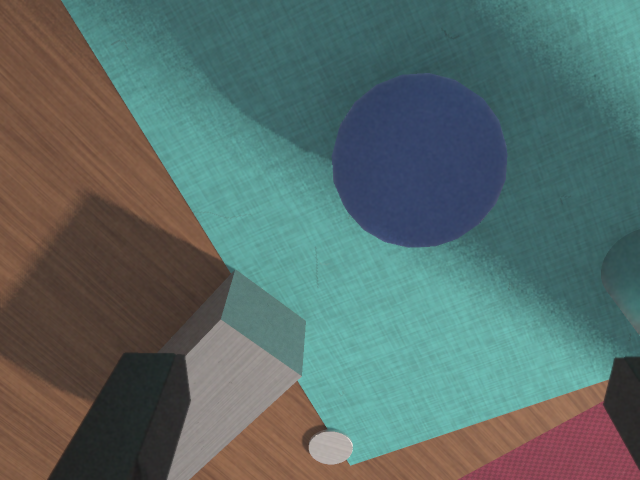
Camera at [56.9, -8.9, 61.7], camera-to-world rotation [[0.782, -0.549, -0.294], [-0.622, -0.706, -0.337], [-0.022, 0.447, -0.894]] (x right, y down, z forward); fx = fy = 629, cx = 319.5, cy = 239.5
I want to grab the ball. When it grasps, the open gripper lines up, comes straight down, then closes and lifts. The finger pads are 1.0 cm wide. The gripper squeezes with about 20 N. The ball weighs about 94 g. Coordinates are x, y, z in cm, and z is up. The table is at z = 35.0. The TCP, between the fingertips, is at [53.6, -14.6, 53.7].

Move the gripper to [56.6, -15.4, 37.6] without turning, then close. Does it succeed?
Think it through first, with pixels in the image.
Open fingertips: [347, 81] and [524, 80]
Their height above the table: 2.6 cm
Way in: clear.
The fingers overlap it by 2.9 cm from their tips.
They meet a corner or a slope.
That's too steep for friction to hold.
Answer: No

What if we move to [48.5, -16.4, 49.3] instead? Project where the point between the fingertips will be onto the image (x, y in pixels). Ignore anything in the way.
[259, 411]

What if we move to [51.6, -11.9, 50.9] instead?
[218, 250]
